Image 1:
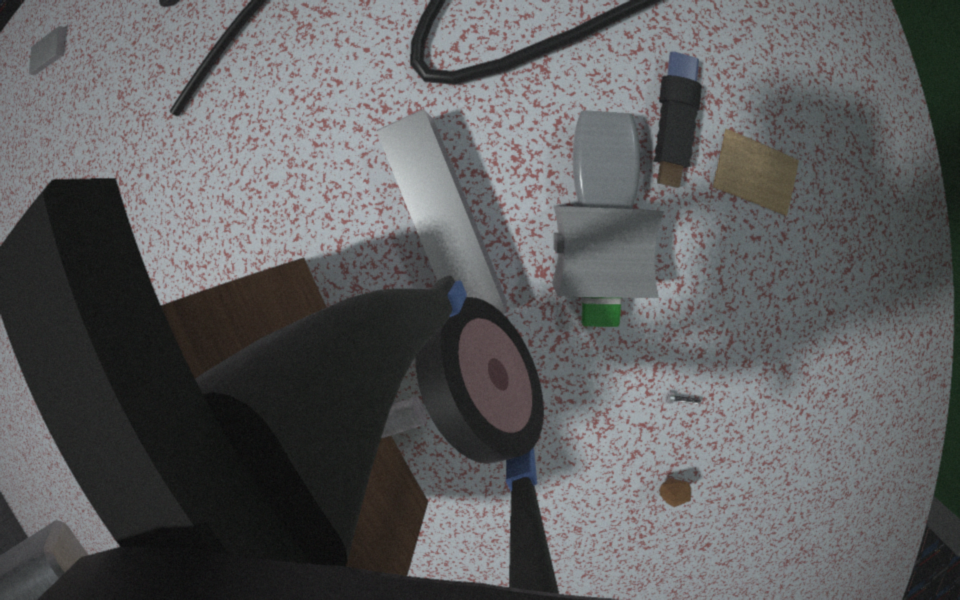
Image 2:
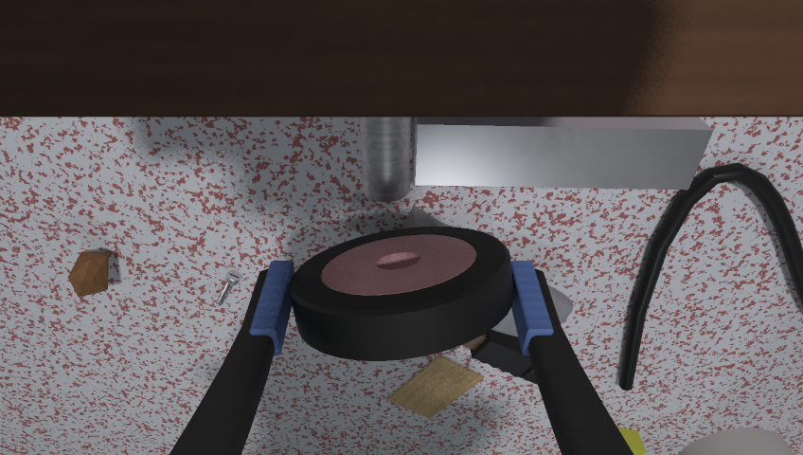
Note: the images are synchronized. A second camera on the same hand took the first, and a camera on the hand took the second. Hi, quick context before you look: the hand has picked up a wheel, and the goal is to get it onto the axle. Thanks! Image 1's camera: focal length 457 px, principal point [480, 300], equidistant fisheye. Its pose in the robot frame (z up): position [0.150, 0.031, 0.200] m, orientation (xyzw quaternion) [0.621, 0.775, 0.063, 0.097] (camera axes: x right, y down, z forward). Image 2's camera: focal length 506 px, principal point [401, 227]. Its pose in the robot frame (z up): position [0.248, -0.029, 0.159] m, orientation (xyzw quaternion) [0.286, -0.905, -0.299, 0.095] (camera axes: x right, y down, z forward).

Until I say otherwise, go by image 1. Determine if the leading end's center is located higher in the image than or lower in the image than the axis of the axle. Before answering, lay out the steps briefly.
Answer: Leading end at [472, 384], axle at [419, 410]
Gap along the axis ≈ 19.0 mm
Pushed straight on, it lands at [416, 404]
Its miss has a component of 7.0 px up in the image
Scale that way ≈ 3.17 px/mm
Offset = 7.0 / 3.17 = 2.2 mm
=> Higher
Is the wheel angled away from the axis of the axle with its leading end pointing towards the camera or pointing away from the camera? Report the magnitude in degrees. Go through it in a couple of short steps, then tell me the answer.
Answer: If it were straight, the wheel would be seen about 77° from end-on
It's seen about 56° from end-on
Its back end leans 77 - 56 = 21° towards the camera, so its leading end points away from the camera
=> Away, 21°
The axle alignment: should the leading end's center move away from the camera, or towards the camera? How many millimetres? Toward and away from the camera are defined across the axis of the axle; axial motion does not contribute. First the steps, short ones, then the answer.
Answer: Image 1: leading end at [472, 384], axle at [419, 410]
Image 2: leading end at [398, 260], axle at [386, 189]
Let g be the gap along the axis, d the offset away from image 1's camera, and s the offset downward in image 1
s ≈ -2.2 mm
In image 1 it looks 17.6 mm out along the axis: 0.94 g + 0.35 d = 17.6
In image 2 it looks 16.0 mm out along the axis: 0.85 g - 0.51 d + 0.17 s = 16.0
Solving: g = 18.9 mm, d = -0.6 mm
=> Away, 0.6 mm
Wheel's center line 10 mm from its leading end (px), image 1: [498, 374]
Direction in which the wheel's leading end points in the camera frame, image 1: [-0.78, 0.40, 0.49]
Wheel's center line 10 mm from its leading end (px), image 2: [404, 300]
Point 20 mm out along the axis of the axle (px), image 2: [387, 264]
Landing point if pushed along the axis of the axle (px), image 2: [397, 188]
